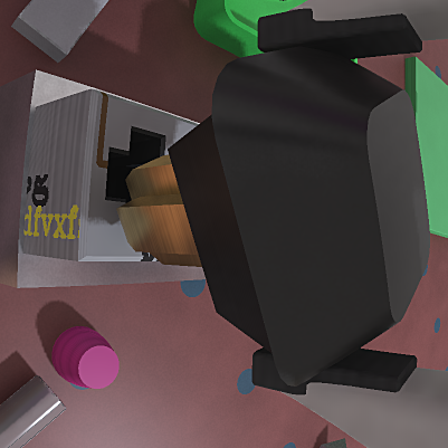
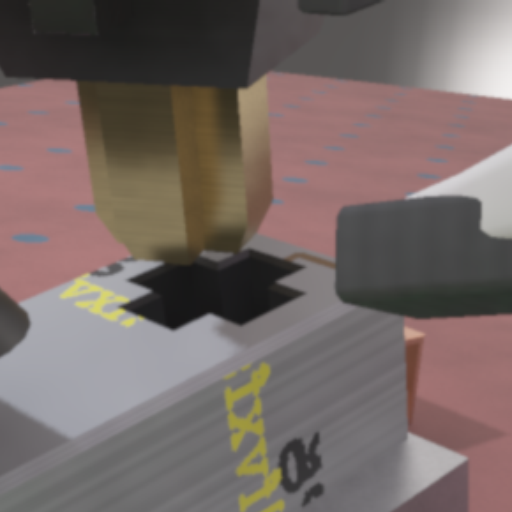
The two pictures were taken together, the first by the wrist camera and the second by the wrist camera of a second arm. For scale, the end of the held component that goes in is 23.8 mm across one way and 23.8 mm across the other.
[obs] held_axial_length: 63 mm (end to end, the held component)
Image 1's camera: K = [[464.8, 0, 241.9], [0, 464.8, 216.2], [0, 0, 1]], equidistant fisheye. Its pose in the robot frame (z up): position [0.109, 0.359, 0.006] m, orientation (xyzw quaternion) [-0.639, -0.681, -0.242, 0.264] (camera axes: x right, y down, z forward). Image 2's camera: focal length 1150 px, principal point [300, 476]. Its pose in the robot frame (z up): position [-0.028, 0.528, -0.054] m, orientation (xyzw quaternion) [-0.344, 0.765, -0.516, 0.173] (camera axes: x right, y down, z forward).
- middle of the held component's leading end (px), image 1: [149, 210]
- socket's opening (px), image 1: [145, 179]
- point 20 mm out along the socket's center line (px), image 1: [205, 176]
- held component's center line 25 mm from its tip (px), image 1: [229, 206]
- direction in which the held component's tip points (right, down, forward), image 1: [-0.81, 0.02, 0.58]
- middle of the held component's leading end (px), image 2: [188, 237]
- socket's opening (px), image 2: [213, 286]
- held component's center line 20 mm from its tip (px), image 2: [174, 102]
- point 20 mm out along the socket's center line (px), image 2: [196, 151]
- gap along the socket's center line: 5 mm
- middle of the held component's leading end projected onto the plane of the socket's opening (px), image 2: [192, 267]
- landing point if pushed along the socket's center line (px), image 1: [136, 210]
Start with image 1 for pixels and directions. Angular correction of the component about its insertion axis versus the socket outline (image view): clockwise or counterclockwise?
clockwise
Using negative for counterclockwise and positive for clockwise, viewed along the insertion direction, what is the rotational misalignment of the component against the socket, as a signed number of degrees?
-26.6°
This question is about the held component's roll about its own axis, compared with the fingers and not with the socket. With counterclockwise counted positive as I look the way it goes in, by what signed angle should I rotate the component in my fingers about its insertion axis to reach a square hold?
-22.2°
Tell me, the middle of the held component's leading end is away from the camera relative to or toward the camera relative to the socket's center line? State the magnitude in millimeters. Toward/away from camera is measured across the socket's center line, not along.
4 mm toward
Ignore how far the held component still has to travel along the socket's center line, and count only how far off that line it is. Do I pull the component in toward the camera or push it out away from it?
Push it out away from the camera, 4 mm.
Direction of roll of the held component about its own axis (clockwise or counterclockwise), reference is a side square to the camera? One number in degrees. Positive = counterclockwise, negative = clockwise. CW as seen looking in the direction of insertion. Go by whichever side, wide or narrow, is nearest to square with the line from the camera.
+20.5
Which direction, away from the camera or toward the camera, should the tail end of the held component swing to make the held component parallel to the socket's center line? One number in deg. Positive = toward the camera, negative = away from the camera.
-1.3
